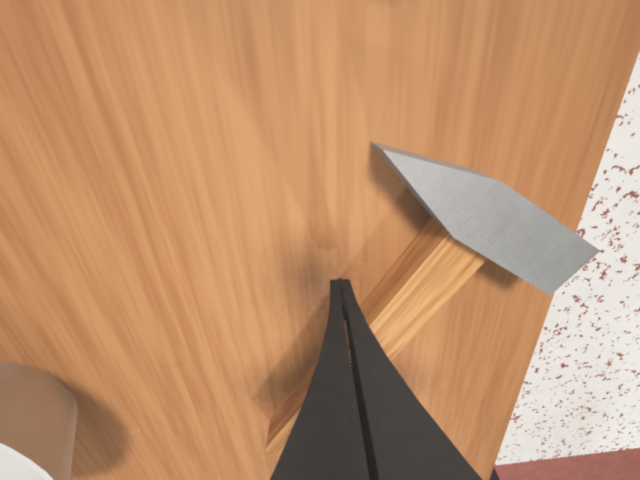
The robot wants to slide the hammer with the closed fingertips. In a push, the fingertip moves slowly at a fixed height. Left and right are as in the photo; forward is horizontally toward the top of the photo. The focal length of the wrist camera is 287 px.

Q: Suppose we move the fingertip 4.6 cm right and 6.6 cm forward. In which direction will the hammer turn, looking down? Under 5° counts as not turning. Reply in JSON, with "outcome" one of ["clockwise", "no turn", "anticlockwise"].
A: {"outcome": "clockwise"}

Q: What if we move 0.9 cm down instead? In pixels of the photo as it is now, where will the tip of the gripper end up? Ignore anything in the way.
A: [338, 273]

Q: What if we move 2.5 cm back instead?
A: [338, 327]
